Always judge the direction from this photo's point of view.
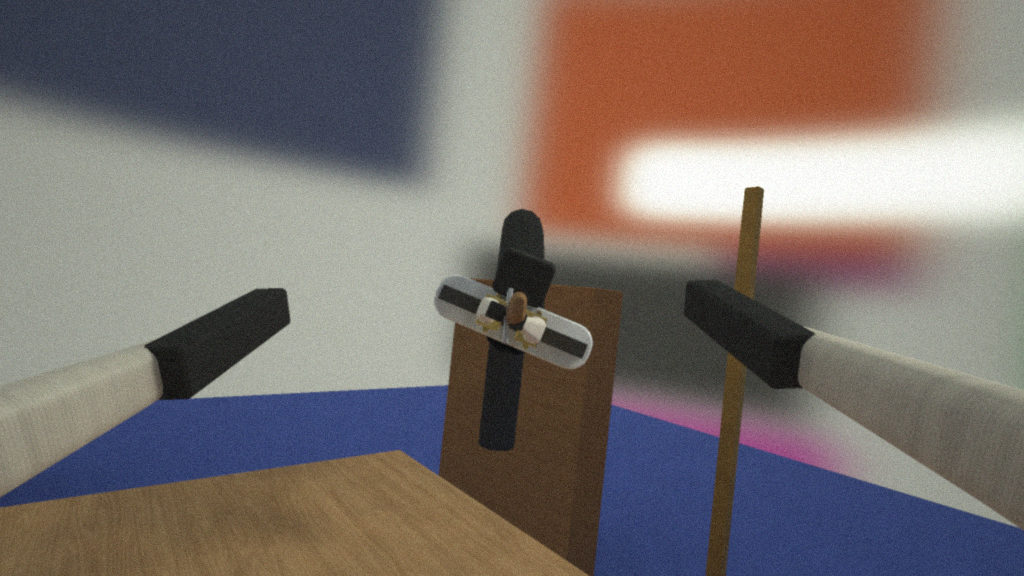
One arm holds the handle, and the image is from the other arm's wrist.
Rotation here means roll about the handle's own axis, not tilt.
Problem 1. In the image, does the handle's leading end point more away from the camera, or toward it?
toward
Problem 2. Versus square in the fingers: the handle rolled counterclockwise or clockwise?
counterclockwise
